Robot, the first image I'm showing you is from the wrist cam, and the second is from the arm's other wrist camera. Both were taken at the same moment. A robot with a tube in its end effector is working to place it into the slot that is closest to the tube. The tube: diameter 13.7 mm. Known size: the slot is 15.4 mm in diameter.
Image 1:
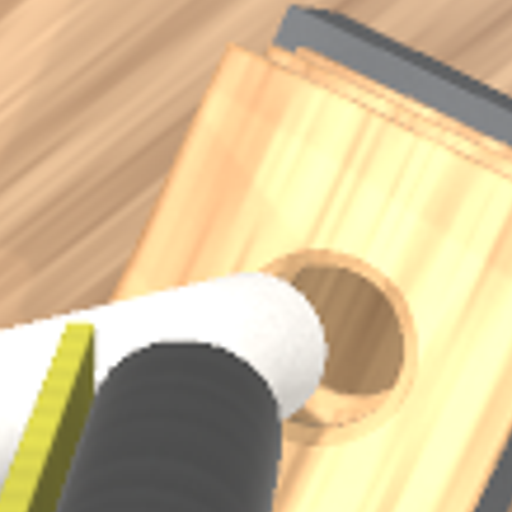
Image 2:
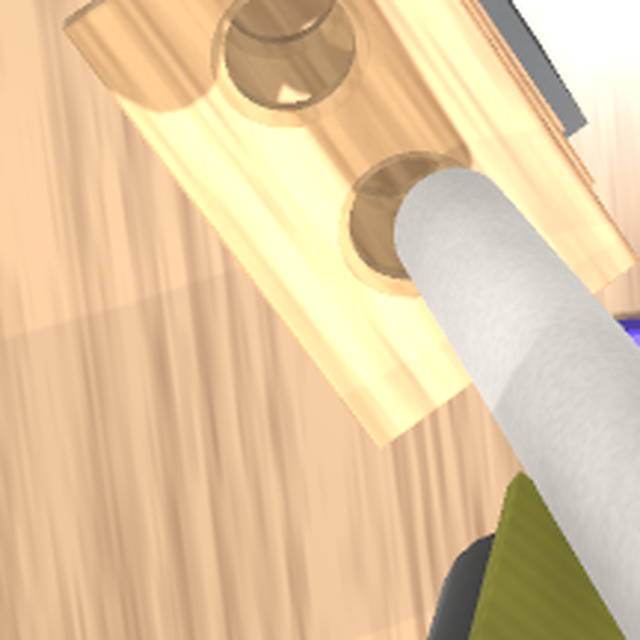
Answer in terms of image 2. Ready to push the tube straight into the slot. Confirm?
Not yet. Tilt the tube's rear end 6 degrees to the left and 6 degrees further from the camera, pivoting on its tip. Shift the tube 4 mm to the left and 2 mm further from the camera. Then guide it straight in.
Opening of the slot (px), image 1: x=320, y=348
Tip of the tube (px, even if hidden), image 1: x=255, y=347
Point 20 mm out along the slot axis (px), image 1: x=285, y=373
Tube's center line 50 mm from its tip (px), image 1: x=29, y=423
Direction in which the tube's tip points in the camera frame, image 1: [0.20, -0.13, 0.97]
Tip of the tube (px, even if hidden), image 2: x=450, y=225
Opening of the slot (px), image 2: x=414, y=224
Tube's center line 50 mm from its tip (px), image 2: x=584, y=408
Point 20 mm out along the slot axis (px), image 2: x=438, y=308
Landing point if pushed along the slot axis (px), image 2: x=440, y=194
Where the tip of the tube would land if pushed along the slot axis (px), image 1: x=270, y=338
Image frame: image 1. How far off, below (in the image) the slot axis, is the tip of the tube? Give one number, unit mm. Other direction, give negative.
-1
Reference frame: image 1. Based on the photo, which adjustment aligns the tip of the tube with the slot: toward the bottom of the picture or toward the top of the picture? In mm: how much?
Down, 1 mm
